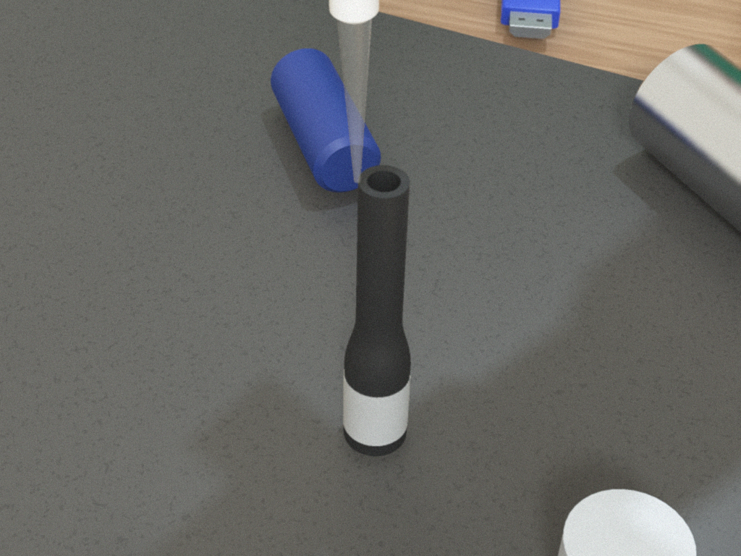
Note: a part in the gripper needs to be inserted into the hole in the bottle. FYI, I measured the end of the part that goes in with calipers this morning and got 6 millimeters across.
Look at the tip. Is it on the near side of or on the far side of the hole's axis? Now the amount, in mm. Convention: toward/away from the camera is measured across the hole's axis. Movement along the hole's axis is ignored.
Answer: near side, 6 mm
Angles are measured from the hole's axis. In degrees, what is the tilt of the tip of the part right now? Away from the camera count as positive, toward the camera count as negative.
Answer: +2°
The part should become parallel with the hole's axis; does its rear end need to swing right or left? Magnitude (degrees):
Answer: right, 1 degree
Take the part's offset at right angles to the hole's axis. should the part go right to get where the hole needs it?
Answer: yes
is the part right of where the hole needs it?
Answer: no
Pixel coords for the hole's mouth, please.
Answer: [383, 181]
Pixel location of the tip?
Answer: [357, 180]
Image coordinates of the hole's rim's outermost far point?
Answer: [384, 170]
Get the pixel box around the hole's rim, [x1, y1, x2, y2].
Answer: [367, 170, 400, 192]
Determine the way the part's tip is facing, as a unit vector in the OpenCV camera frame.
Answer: [0.01, 0.70, 0.71]
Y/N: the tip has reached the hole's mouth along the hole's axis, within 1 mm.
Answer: no
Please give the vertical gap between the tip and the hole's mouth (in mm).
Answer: 5 mm
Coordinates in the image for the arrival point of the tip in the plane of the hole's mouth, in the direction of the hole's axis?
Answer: [356, 199]
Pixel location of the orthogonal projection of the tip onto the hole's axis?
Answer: [384, 162]
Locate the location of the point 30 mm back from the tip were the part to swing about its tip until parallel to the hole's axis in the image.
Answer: [359, 47]
